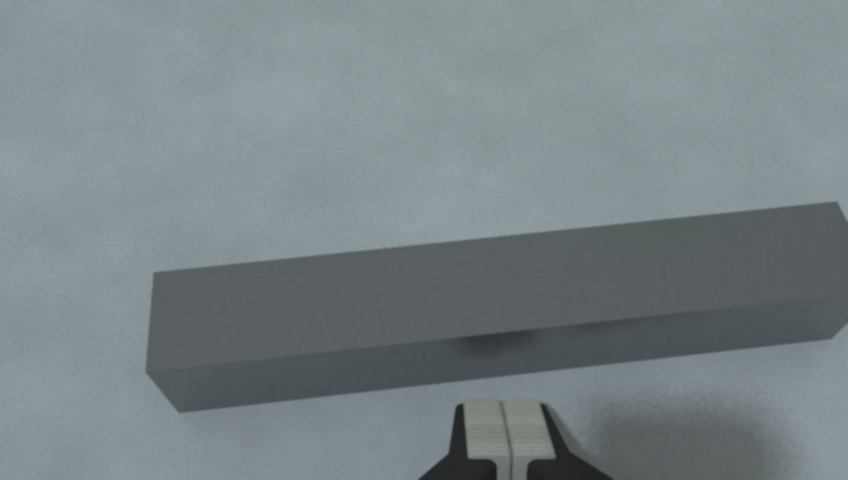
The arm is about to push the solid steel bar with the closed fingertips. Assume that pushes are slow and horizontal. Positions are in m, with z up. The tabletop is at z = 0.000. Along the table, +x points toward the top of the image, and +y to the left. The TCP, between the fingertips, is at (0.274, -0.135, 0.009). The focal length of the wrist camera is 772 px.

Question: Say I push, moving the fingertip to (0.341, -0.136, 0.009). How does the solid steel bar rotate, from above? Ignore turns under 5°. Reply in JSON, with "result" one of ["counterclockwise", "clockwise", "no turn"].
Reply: {"result": "clockwise"}
